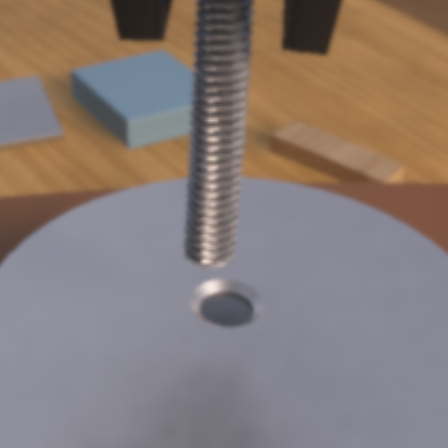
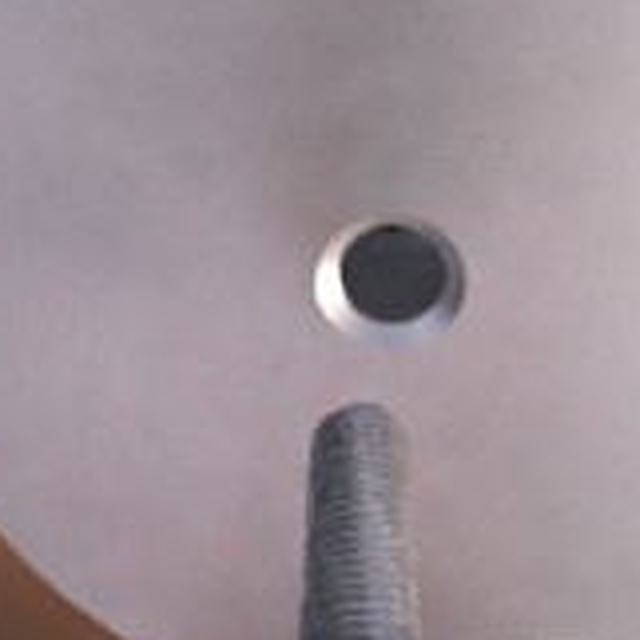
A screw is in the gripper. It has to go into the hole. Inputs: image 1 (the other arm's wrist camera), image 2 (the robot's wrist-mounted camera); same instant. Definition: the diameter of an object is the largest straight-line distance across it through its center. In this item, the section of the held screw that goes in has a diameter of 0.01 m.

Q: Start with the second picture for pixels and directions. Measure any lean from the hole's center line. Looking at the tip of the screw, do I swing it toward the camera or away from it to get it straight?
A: Toward
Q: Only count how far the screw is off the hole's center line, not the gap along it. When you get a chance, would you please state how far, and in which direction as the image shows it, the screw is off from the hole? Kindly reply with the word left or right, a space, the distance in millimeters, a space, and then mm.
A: left 3 mm
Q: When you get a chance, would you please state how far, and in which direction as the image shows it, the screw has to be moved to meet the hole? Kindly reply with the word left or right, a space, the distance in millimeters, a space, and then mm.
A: right 3 mm
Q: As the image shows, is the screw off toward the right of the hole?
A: No
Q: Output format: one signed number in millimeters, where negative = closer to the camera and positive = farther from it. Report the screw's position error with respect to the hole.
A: 8
